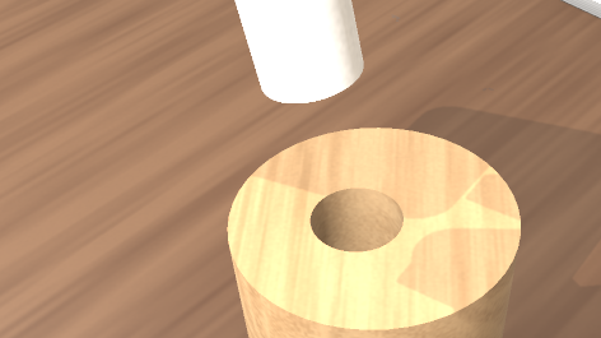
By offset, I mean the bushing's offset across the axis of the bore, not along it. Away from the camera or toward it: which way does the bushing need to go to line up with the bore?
away
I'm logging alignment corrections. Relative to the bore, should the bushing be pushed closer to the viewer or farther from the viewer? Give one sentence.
It should be pushed farther from the viewer.
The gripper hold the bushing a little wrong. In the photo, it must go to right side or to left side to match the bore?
Right side
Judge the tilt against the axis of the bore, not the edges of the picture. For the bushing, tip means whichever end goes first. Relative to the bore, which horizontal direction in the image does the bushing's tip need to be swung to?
Left
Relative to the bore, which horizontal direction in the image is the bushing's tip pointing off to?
Right
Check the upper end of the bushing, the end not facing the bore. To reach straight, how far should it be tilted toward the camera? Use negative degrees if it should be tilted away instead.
4°
